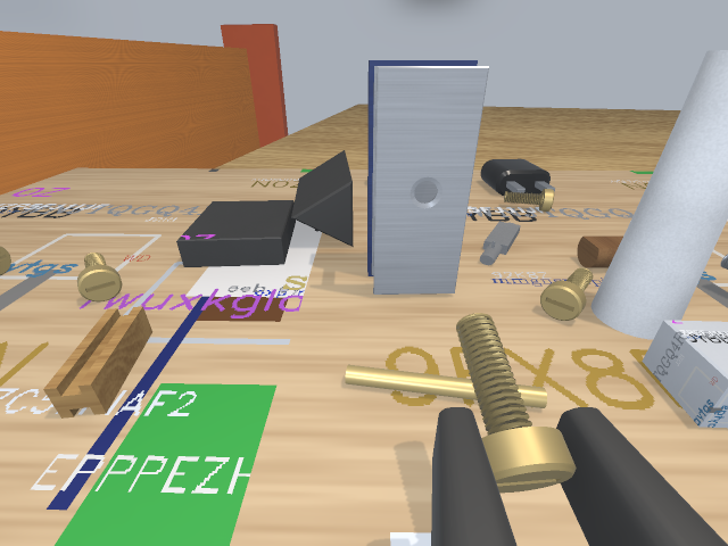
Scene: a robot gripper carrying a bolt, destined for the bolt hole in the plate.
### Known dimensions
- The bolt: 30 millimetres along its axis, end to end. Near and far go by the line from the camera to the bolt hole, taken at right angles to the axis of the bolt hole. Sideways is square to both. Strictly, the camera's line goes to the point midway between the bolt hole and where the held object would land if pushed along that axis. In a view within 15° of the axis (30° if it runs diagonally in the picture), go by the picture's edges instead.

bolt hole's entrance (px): (426, 193)
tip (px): (473, 322)
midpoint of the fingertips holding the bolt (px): (511, 432)
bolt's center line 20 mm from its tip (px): (505, 417)
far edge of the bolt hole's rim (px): (431, 202)
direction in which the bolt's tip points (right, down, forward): [-0.07, -0.74, 0.67]
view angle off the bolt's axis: 59 degrees
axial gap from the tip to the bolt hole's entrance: 69.9 mm
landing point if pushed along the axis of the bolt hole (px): (420, 208)
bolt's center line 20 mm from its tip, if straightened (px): (508, 398)
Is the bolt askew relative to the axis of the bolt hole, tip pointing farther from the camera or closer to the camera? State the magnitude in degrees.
16 degrees closer
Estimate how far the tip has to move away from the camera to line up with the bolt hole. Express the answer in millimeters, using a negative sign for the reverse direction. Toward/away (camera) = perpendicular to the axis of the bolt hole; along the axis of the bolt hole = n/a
-4.4
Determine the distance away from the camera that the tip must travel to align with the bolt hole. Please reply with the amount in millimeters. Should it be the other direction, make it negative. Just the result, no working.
-4.4
